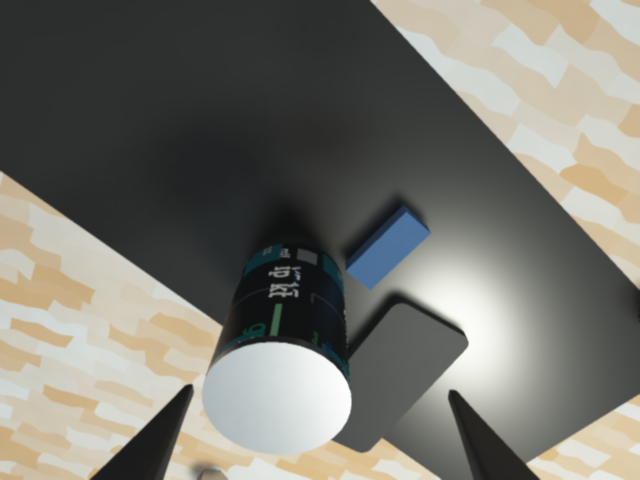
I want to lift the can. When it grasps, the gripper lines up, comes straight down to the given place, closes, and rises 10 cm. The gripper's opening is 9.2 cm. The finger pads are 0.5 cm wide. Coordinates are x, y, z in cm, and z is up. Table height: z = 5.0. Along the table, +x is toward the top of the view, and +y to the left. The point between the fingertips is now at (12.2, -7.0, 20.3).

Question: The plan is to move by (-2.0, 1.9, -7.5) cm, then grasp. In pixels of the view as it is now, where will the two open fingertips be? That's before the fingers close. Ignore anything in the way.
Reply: (200, 314) and (373, 317)

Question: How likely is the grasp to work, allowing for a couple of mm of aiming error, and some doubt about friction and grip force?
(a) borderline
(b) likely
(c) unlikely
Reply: c

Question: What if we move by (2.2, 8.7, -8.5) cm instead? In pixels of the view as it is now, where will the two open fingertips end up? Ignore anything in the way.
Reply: (64, 233) and (242, 236)

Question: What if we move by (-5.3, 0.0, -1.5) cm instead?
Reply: (217, 456) and (425, 460)

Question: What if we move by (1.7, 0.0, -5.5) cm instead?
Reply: (221, 272) and (423, 276)

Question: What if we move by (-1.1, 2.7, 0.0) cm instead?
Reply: (124, 410) and (371, 415)

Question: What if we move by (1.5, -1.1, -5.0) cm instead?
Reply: (243, 282) and (449, 286)

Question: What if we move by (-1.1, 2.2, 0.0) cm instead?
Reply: (138, 411) and (384, 416)

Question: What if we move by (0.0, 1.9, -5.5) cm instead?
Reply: (184, 304) and (379, 308)
